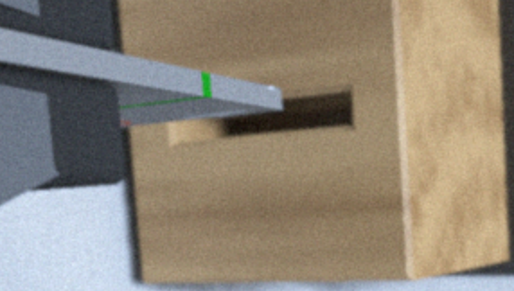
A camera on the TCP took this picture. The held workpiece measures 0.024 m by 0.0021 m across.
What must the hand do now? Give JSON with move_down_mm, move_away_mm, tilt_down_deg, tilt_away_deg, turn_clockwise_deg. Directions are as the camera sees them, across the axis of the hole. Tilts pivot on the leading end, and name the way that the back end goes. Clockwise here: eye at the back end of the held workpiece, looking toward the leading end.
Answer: {"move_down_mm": -0.3, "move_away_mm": -0.3, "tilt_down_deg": 0, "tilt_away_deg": 0, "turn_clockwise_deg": 0}
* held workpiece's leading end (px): (189, 110)
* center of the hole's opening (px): (256, 117)
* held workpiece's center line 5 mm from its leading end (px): (154, 105)
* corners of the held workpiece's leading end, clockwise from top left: (104, 110), (281, 88), (283, 109), (106, 129)
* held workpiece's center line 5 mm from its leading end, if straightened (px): (154, 105)
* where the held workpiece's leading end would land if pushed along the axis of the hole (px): (254, 119)
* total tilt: 0°
